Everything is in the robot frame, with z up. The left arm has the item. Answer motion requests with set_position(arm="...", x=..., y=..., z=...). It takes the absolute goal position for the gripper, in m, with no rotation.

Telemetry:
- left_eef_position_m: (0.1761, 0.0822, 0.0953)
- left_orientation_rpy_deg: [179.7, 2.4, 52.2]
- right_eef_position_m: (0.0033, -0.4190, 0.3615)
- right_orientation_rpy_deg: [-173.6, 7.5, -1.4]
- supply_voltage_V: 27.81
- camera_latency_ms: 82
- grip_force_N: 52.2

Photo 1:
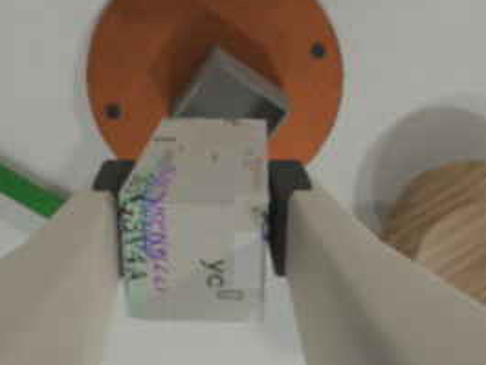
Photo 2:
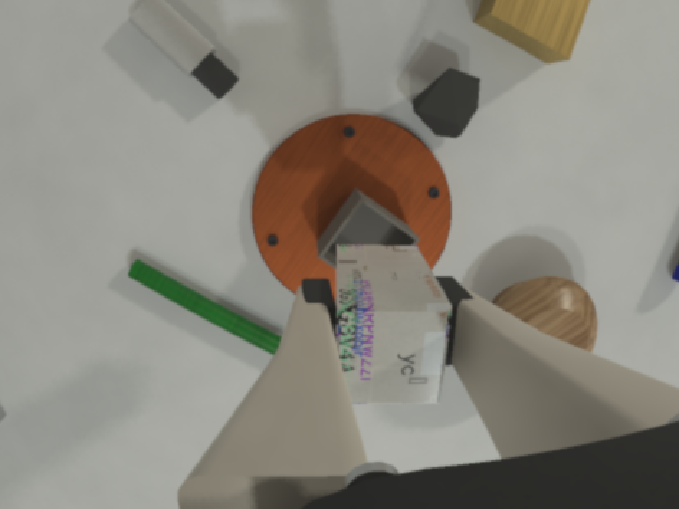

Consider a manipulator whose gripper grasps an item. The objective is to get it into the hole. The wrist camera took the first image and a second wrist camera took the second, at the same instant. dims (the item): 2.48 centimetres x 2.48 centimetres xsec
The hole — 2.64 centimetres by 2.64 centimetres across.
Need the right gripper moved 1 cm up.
set_position(arm="right", x=0.0033, y=-0.4190, z=0.3715)
